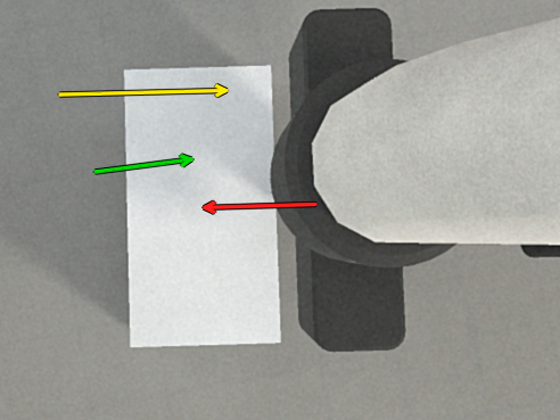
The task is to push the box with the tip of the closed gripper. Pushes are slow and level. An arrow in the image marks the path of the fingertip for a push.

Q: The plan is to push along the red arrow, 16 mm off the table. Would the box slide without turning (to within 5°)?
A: Yes
